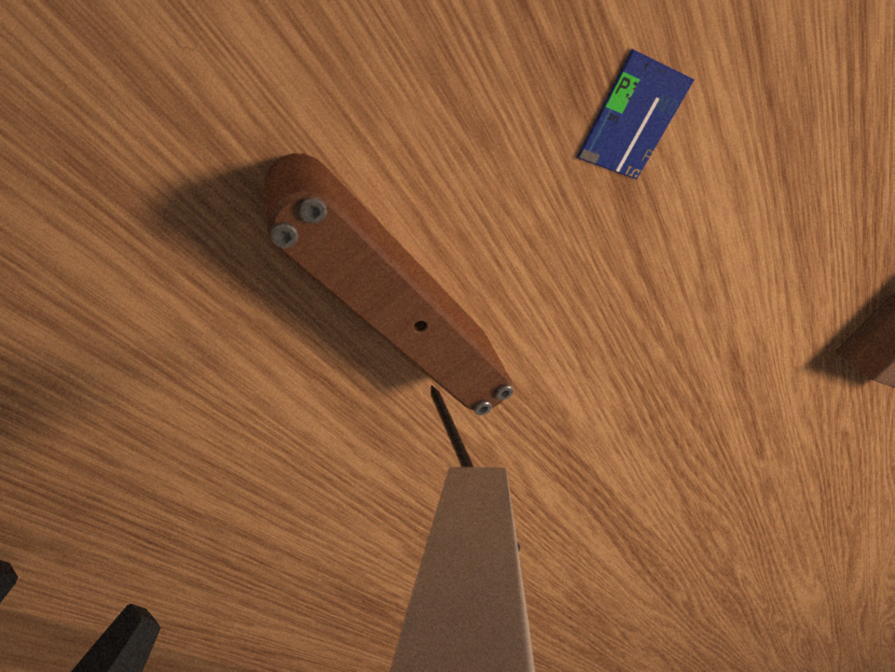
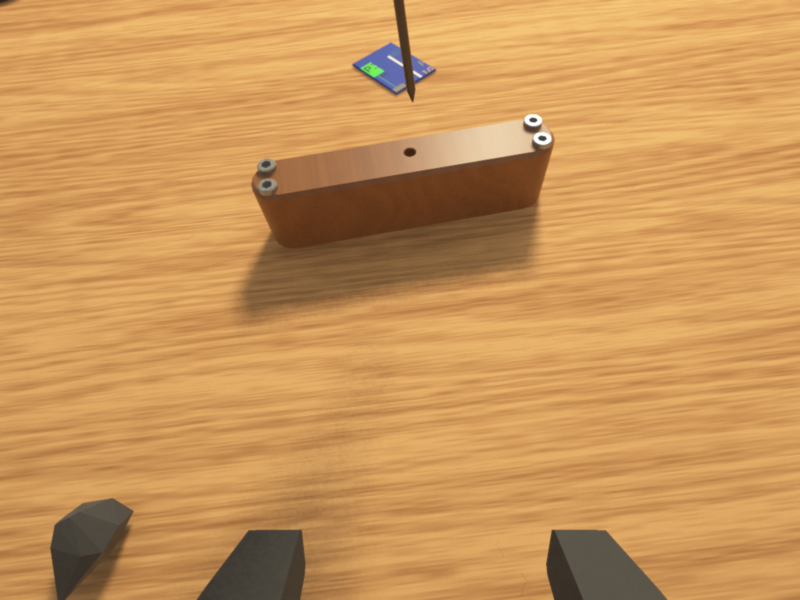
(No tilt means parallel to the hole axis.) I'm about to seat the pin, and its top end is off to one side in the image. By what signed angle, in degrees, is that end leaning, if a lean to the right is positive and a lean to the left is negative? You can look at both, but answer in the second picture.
-5°

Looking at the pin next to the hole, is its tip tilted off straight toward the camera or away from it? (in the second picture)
Its tip is tilted off toward the camera.

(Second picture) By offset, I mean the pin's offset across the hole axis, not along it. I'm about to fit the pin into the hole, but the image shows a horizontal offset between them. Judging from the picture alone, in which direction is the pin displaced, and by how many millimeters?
Right, 1 mm.

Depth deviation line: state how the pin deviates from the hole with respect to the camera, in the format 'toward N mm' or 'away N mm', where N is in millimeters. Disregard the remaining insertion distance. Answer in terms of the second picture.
toward 3 mm
